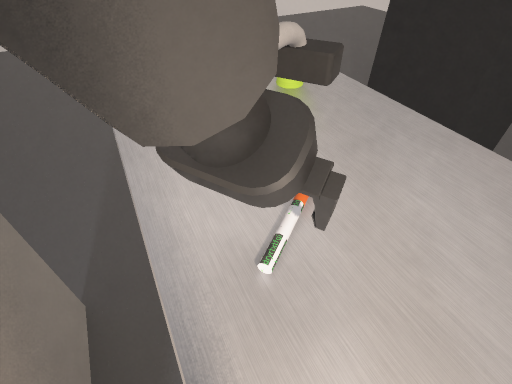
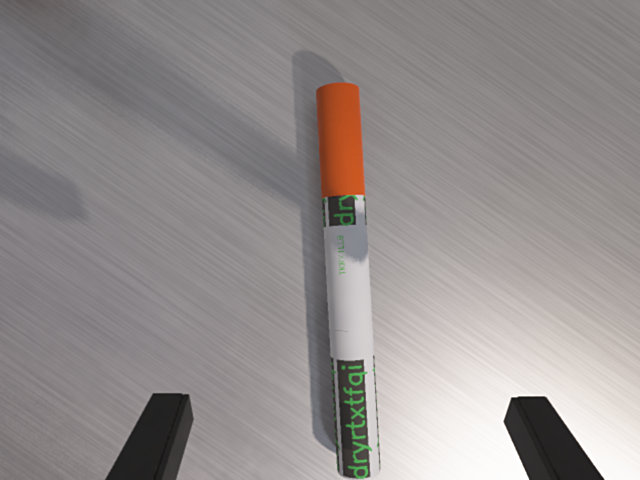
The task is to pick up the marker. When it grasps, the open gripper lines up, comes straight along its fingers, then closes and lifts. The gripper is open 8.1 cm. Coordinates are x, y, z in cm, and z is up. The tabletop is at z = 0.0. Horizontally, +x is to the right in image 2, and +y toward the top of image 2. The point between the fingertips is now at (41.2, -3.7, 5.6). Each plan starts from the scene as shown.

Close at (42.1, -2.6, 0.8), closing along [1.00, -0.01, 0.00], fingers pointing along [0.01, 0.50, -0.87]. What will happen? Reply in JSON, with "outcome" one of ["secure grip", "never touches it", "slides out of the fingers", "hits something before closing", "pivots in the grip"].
{"outcome": "secure grip"}

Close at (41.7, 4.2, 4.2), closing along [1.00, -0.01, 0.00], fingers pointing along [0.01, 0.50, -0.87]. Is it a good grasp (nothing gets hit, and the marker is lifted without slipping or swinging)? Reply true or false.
false

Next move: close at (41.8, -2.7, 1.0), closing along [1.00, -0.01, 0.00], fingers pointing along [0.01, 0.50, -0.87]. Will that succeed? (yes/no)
yes

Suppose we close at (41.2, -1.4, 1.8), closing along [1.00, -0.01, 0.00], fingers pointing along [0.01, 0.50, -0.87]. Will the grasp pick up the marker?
No

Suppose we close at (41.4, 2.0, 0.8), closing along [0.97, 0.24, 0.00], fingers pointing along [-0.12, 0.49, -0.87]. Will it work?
Yes.

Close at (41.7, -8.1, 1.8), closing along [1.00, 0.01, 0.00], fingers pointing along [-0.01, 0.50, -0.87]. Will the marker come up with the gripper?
No

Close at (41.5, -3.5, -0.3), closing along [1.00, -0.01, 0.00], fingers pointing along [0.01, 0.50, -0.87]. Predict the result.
A finger hits the table on the way in.
